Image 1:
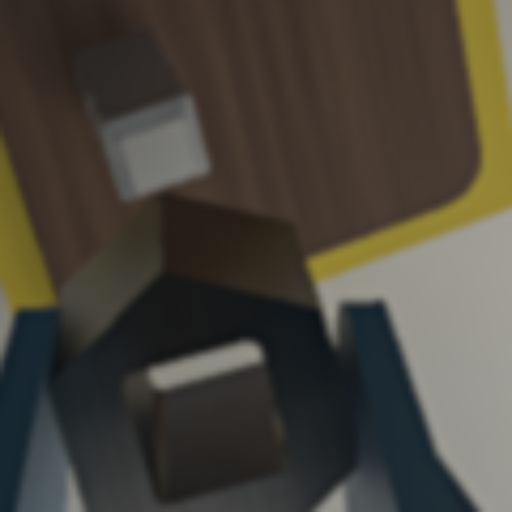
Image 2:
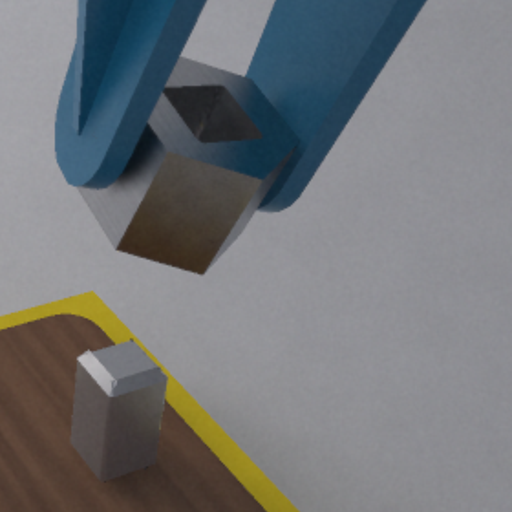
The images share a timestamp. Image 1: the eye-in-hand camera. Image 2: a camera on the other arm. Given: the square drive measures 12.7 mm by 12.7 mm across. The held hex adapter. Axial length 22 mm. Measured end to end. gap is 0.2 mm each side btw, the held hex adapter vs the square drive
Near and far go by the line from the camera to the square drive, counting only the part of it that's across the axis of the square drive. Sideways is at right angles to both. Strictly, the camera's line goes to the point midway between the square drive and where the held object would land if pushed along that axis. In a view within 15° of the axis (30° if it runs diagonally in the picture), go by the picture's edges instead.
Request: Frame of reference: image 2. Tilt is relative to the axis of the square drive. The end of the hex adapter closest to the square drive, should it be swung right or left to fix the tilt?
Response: It should be swung right.
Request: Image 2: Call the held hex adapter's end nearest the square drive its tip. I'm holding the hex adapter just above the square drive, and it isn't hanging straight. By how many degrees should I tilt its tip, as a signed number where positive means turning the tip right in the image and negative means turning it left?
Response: 17°
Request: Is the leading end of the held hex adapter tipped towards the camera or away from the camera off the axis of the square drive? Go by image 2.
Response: away
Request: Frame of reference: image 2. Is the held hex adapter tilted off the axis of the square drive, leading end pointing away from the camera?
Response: yes
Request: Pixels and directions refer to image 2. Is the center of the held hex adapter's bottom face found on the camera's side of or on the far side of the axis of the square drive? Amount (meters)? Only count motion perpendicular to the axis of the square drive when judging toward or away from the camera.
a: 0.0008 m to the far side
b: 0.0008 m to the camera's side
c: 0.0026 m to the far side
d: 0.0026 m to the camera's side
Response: c
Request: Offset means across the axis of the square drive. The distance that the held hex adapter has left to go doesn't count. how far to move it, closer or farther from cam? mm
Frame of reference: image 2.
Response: closer, 2.6 mm
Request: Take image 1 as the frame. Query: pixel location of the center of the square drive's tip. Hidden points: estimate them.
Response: [159, 156]
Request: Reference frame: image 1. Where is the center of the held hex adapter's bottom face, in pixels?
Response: [196, 319]
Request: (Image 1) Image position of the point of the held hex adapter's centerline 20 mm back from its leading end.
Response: [205, 413]
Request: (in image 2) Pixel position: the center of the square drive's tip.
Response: [123, 359]
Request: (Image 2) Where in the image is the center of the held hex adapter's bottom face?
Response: [157, 210]
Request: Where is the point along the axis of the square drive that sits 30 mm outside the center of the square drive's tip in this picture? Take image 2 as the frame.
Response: [138, 223]
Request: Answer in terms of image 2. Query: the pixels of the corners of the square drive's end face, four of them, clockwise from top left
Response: [84, 350], [132, 336], [162, 368], [113, 384]
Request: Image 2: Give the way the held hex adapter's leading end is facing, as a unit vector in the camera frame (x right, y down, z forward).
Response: [-0.28, 0.67, 0.68]
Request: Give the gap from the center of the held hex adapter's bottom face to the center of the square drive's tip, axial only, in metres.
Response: 0.0314 m
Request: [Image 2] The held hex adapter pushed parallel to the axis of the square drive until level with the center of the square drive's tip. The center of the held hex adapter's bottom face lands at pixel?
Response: [140, 353]
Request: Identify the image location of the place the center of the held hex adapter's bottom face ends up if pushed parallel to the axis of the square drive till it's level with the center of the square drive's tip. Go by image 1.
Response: [132, 168]
